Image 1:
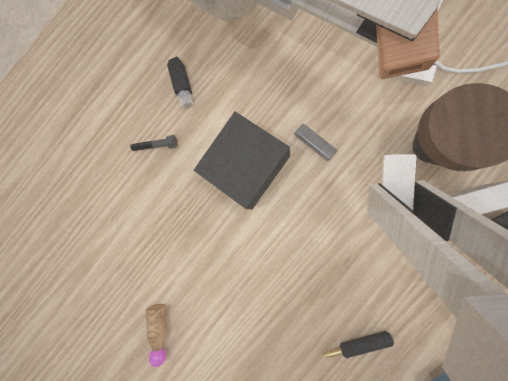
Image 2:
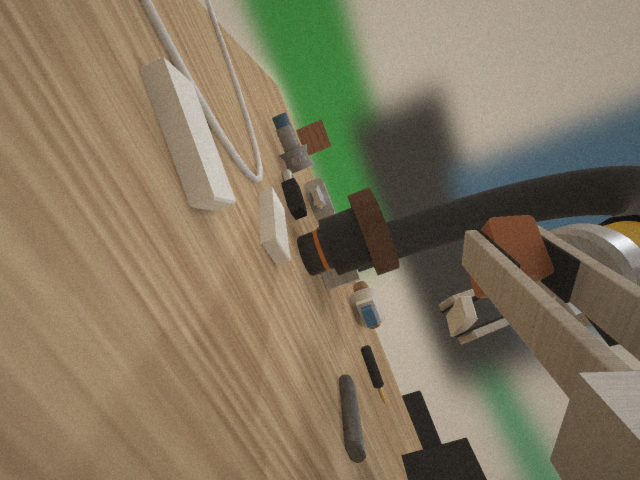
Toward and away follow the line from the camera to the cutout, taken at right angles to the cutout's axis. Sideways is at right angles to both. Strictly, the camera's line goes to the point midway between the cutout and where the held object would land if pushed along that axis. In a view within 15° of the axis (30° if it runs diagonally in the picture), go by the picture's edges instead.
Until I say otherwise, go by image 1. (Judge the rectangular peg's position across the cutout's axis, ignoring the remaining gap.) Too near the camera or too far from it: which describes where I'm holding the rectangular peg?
Too near the camera.
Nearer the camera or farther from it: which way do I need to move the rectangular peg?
Farther from it.
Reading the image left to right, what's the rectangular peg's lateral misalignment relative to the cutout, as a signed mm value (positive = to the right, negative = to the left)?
-5 mm
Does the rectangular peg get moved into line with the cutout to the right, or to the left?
right
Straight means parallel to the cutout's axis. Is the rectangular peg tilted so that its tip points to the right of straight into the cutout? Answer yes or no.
yes
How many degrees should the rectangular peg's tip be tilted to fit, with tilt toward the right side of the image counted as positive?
-5.5°
